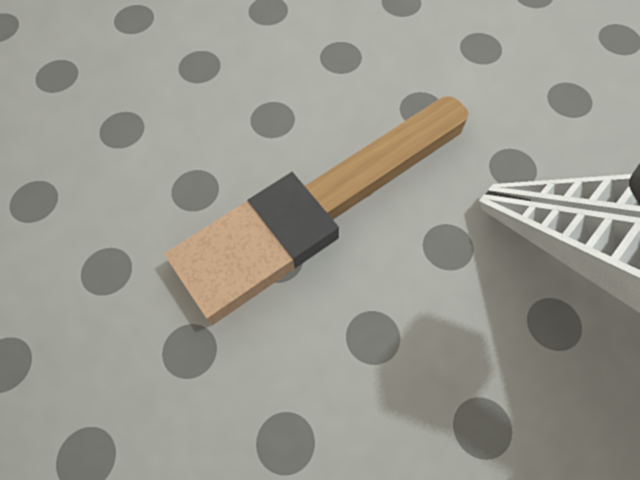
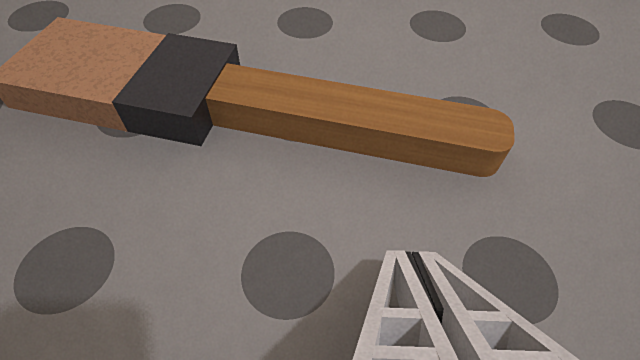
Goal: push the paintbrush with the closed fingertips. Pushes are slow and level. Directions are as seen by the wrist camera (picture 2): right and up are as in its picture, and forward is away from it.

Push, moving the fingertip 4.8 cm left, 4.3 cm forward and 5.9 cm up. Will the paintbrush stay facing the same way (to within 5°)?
No

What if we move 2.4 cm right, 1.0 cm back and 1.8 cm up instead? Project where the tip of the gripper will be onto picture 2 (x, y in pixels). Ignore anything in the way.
[530, 190]

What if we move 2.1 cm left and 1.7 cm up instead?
[322, 192]
